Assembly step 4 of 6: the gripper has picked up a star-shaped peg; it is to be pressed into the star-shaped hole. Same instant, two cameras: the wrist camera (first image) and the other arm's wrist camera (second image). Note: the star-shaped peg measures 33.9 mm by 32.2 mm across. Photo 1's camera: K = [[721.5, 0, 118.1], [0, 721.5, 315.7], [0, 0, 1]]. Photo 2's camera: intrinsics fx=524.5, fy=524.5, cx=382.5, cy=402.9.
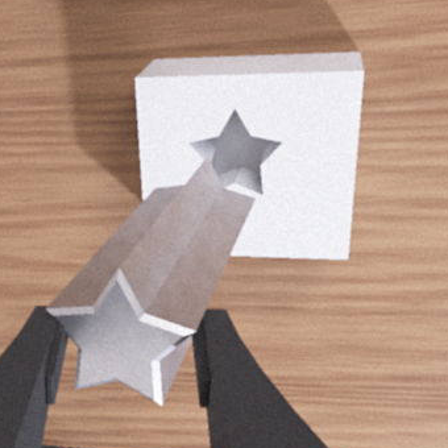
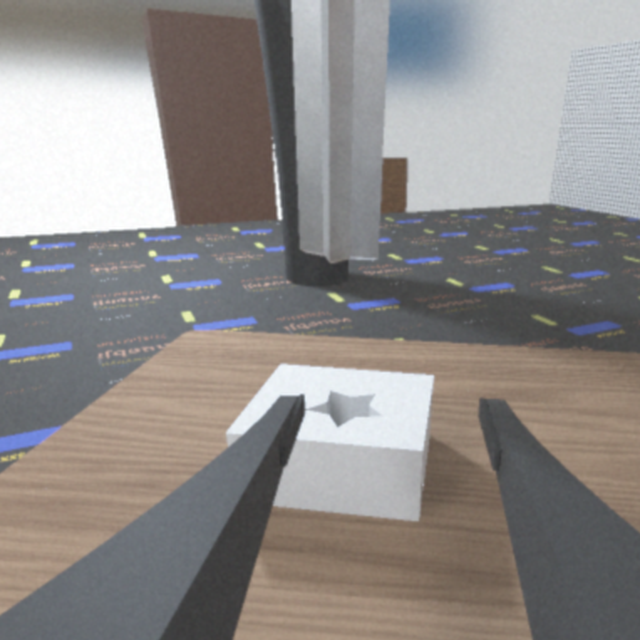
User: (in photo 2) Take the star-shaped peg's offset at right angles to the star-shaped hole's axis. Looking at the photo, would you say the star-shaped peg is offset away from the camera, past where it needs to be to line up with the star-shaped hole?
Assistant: No

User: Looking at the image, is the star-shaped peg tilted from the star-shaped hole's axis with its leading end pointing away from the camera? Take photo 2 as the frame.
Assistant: Yes

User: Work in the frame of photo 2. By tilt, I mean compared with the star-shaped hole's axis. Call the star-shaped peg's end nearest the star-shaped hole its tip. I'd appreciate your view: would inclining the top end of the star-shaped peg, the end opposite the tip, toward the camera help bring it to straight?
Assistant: No

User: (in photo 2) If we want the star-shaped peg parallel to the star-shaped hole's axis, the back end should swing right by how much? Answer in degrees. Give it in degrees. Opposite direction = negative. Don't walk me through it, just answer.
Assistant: -2

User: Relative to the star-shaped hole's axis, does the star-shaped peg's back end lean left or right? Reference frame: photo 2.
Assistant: Right

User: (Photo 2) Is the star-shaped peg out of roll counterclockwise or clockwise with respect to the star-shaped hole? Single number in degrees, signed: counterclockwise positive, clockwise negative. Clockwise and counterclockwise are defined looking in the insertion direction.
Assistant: -4

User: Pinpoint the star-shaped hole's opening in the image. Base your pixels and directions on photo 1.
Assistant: (234, 157)

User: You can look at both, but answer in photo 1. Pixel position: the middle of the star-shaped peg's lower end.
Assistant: (204, 207)

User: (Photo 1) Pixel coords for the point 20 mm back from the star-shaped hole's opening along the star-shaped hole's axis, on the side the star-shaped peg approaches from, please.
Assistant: (229, 172)

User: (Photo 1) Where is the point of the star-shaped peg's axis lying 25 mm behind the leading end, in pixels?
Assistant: (188, 232)

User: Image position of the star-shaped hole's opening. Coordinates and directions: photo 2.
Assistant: (346, 406)

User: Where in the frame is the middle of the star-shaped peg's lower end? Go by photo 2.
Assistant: (342, 253)

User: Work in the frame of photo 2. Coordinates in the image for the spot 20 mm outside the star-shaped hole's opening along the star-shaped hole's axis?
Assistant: (345, 371)

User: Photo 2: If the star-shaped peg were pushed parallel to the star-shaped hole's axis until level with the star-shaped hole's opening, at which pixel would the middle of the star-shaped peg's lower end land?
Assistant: (345, 414)

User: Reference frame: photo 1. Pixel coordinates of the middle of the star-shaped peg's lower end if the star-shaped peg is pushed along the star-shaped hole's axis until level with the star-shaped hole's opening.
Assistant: (231, 139)
